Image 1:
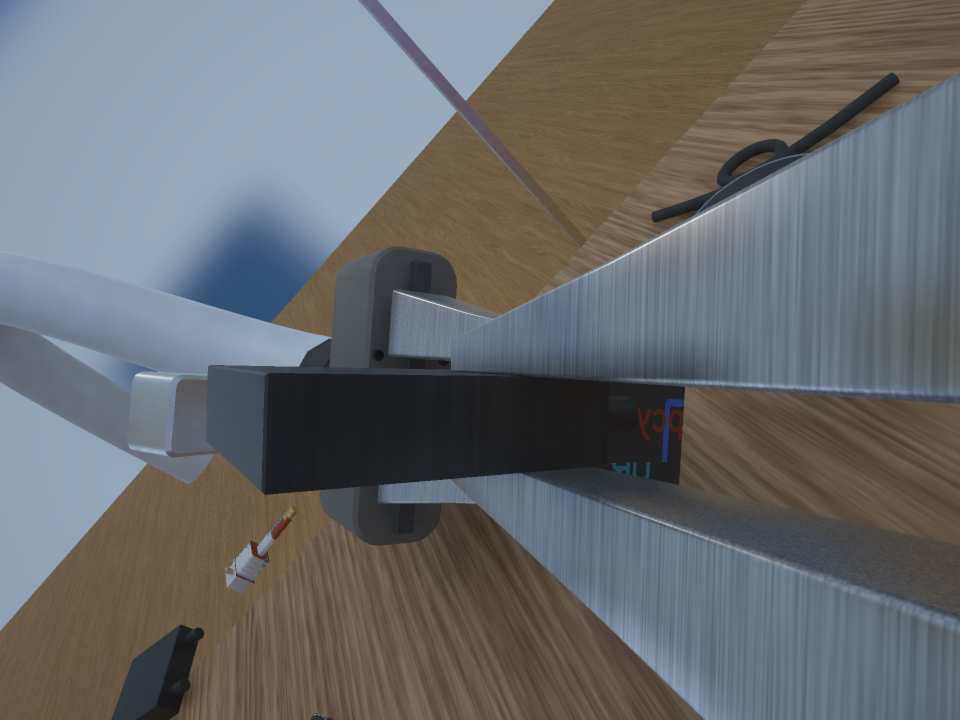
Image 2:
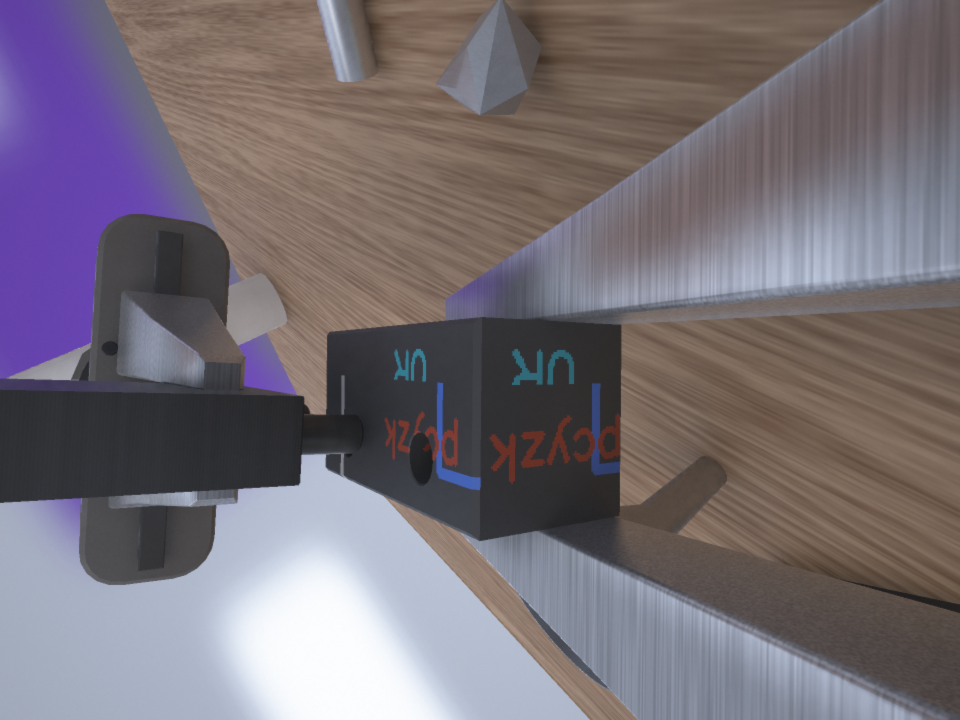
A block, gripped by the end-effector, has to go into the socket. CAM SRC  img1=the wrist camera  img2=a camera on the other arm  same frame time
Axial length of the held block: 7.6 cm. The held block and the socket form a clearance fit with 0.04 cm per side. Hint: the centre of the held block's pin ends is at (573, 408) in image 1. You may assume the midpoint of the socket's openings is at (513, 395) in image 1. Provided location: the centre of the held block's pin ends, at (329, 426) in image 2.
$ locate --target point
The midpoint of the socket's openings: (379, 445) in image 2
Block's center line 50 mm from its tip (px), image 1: (371, 412)
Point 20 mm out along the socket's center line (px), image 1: (448, 392)
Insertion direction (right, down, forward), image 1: [0.85, 0.07, 0.52]
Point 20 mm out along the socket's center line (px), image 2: (275, 453)
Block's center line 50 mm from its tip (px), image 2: (69, 427)
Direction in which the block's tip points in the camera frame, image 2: [0.84, 0.05, 0.54]
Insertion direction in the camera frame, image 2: [0.84, 0.01, 0.54]
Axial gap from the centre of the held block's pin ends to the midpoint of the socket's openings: 0.9 mm
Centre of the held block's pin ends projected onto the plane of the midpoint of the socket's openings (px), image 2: (333, 426)
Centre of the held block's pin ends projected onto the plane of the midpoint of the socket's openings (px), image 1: (576, 408)

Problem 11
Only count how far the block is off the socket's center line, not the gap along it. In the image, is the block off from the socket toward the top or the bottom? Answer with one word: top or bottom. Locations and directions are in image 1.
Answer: bottom

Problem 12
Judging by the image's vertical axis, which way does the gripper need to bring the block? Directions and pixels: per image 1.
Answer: Up

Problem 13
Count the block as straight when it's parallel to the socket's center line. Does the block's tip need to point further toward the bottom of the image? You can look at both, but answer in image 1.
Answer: Yes

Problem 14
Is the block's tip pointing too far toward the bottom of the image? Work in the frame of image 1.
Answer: No

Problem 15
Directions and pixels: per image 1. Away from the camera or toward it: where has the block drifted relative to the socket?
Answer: Toward it

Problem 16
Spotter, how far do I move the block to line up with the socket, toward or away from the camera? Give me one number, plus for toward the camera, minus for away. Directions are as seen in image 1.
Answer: -26.4 mm
